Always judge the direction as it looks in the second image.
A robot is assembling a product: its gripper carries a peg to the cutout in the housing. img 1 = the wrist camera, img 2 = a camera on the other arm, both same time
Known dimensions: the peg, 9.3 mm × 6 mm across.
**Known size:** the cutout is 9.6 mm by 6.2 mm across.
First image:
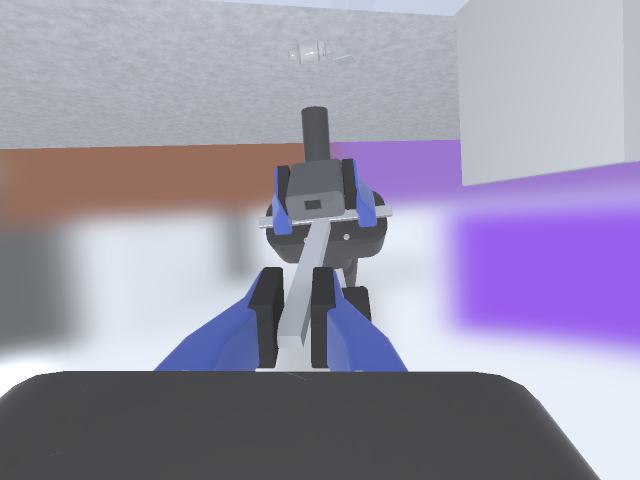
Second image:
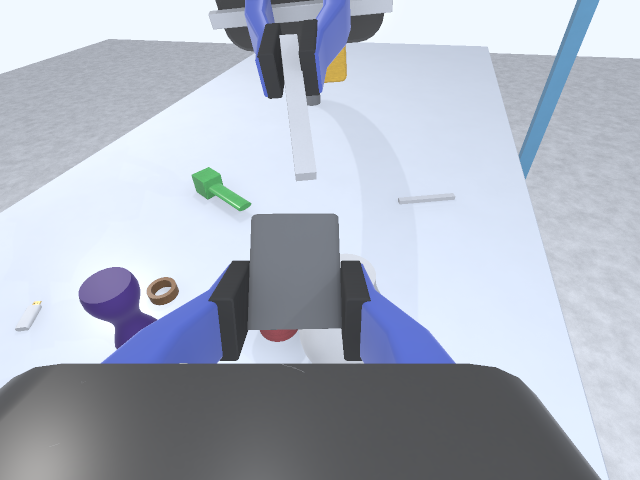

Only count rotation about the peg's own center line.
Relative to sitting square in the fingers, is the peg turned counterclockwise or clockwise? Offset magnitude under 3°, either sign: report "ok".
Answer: Clockwise
